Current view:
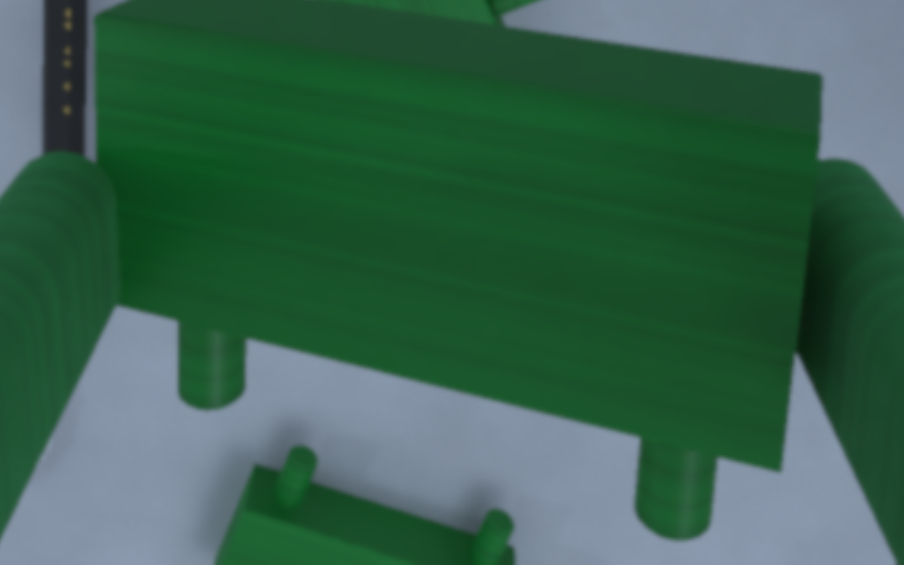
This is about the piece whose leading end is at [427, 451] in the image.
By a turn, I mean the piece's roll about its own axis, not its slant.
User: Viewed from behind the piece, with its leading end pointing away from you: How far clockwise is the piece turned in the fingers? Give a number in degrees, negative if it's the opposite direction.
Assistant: 18

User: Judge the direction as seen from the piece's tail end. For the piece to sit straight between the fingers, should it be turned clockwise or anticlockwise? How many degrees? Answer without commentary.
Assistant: 18° anticlockwise

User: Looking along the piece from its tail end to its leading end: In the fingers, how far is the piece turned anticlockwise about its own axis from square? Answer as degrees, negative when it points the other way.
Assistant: -18

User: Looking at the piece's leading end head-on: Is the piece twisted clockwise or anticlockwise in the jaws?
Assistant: Anticlockwise
